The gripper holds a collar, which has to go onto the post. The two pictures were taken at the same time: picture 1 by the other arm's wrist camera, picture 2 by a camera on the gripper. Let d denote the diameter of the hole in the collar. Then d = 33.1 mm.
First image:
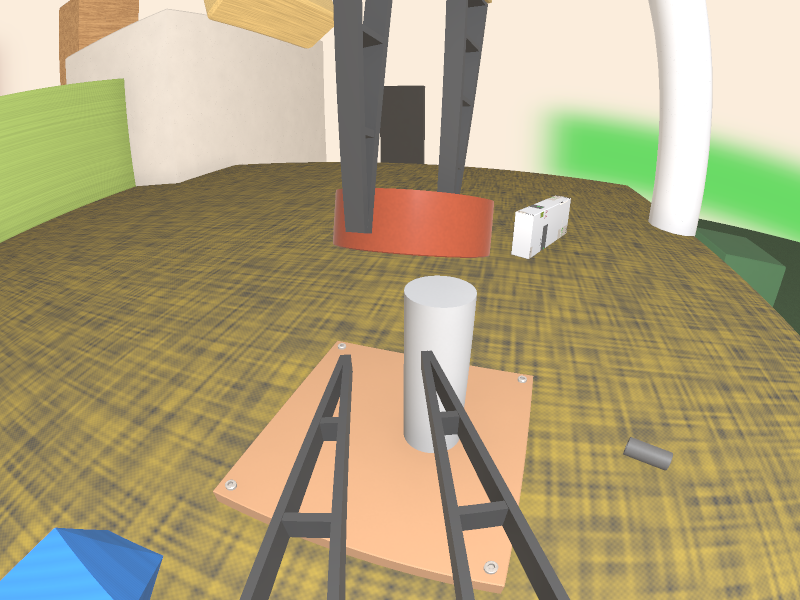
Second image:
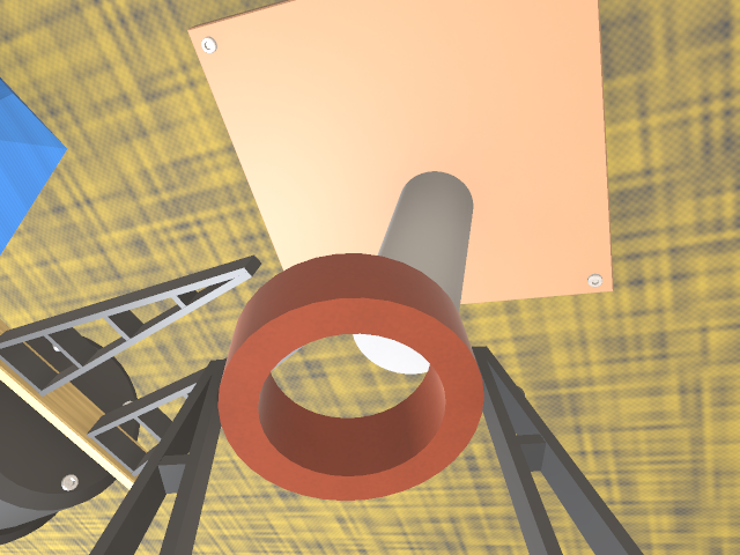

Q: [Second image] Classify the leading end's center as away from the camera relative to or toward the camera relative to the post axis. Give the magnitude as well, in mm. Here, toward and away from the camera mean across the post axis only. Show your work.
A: The second image: leading end at (350, 356), post at (402, 335)
The first image: leading end at (411, 248), post at (440, 290)
Let g be the gap along the axis, d the offset away from the second image's camera, and s the offset to the right in the second image
s ≈ -9.4 mm
In the second image it looks 6.7 mm out along the axis: 0.66 g + 0.75 d + 0.04 s = 6.7
In the first image it looks 12.1 mm out along the axis: 0.9 g - 0.28 d + 0.34 s = 12.1
Solving: g = 15.6 mm, d = -4.3 mm
Answer: Toward, 4.3 mm

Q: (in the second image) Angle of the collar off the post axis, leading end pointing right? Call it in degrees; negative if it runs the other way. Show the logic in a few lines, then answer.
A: Leading end at (350, 356)
10 mm back along its center line: (351, 389)
If it were straight, that would be at (337, 391)
The difference has a component of 12.8 px right
At about 5.37 px/mm, that's 12.8 / 5.37 = 2.4 mm
Its tail end leans asin(2.4 / 10) = 14° that way, so its leading end points left
Answer: -14

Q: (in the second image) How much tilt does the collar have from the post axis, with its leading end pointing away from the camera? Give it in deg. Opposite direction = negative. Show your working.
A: Leading end at (350, 356)
10 mm back along its center line: (351, 389)
If it were straight, that would be at (337, 391)
The difference has a component of 5.3 px toward the camera
At about 3.69 px/mm, that's 5.3 / 3.69 = 1.4 mm
Its tail end leans asin(1.4 / 10) = 8° that way, so its leading end points away from the camera
Answer: 8

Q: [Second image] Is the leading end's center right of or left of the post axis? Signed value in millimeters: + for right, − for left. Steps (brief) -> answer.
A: Leading end at (350, 356), post at (402, 335)
Gap along the axis ≈ 15.7 mm
Pushed straight on, it lands at (366, 309)
Its miss has a component of 42.0 px left
Scale that way ≈ 4.45 px/mm
Offset = 42.0 / 4.45 = 9.4 mm
Answer: -9.4
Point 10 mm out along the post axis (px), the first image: (441, 261)
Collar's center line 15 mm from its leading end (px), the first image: (414, 198)
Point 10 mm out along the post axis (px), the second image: (395, 365)
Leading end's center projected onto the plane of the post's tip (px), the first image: (410, 295)
